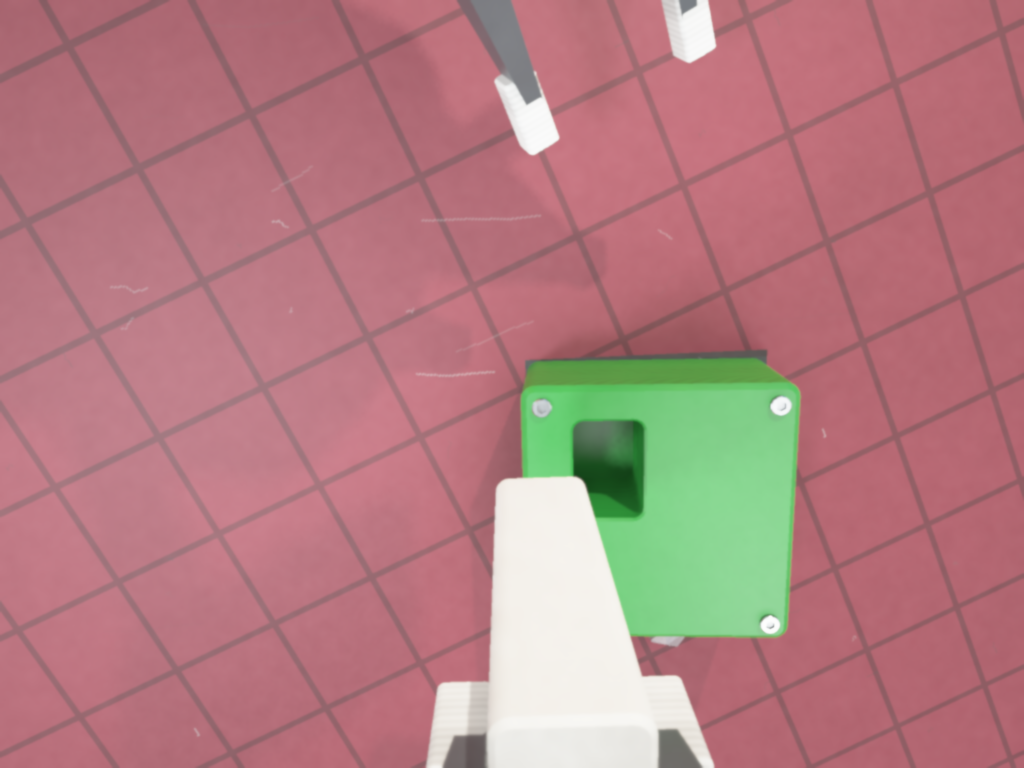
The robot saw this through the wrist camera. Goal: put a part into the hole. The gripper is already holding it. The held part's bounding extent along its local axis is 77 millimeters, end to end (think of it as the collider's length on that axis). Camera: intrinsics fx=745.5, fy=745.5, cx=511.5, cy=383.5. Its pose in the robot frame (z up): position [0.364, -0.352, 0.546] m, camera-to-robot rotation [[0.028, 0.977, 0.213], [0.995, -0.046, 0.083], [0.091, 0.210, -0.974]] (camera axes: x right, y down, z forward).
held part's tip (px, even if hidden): (541, 537)
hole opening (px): (608, 470)
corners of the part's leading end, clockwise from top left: (500, 481), (580, 479), (581, 590), (503, 593)
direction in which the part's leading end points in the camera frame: [-0.01, -0.21, 0.98]
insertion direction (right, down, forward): [0.07, -0.21, 0.97]
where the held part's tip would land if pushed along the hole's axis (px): (546, 468)
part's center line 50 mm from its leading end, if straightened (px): (532, 681)
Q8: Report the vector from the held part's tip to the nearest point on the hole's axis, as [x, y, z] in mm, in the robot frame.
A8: [0.8, 16.4, 2.6]
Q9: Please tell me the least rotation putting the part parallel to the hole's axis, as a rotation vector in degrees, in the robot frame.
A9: [4, 0, 0]
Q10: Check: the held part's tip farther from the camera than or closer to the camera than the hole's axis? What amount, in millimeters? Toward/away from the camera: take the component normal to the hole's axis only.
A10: closer, 2 mm
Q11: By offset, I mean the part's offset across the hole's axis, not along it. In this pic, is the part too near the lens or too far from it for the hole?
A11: Too near
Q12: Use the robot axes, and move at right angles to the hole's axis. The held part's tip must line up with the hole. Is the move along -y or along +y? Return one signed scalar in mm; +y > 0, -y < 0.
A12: 16
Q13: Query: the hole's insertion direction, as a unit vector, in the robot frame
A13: [0.00, 0.16, -0.99]
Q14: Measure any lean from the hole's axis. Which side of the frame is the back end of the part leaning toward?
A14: Right
